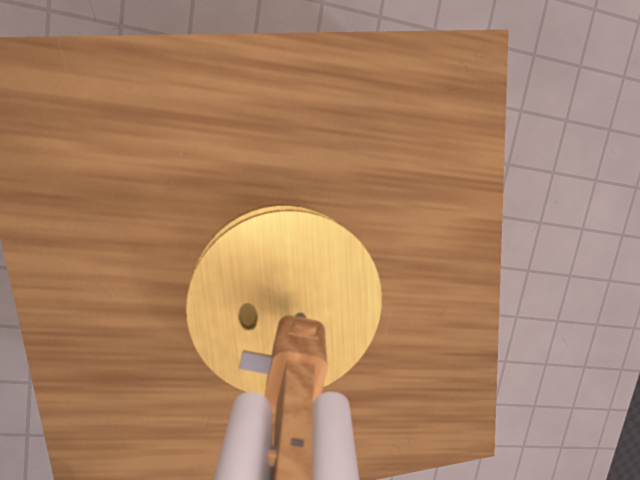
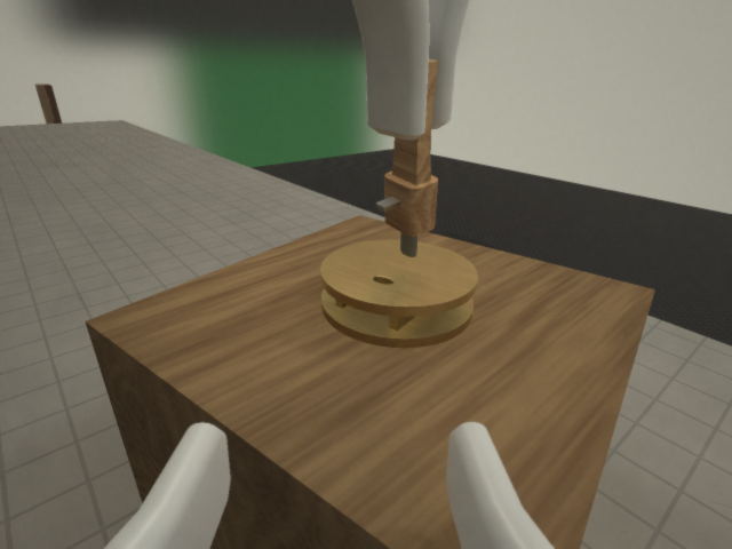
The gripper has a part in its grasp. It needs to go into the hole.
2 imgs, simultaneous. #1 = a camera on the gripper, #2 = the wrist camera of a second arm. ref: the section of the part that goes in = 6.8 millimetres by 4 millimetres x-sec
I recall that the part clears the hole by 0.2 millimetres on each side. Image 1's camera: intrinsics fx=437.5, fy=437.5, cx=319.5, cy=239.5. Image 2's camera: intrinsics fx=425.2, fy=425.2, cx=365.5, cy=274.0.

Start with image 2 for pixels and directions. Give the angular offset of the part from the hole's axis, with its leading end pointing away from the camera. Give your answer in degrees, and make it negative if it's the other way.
10.5
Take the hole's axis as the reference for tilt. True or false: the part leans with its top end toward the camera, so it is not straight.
True
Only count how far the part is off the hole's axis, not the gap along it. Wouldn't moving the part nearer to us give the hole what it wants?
Yes
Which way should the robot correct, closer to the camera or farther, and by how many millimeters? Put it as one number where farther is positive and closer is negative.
-10 mm
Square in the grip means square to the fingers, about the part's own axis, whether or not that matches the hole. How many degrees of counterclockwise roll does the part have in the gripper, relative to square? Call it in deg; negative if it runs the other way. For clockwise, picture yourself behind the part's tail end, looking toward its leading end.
-12.1
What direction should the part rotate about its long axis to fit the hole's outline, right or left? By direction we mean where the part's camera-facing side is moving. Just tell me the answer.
right
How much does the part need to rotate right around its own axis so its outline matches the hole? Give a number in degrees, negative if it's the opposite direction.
15.7
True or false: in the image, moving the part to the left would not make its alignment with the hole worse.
True
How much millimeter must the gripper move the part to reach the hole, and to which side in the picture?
8 mm to the left
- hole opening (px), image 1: x=248, y=317
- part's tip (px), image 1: x=298, y=323
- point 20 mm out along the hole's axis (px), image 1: x=250, y=351
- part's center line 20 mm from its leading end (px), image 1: x=296, y=368
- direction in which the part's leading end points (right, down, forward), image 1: [-0.02, -0.28, 0.96]
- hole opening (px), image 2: x=382, y=279
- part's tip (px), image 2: x=408, y=252
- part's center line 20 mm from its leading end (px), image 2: x=410, y=196
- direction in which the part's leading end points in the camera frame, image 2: [0.03, 0.81, 0.59]
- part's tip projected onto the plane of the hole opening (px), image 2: x=407, y=267
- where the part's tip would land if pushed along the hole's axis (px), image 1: x=295, y=315
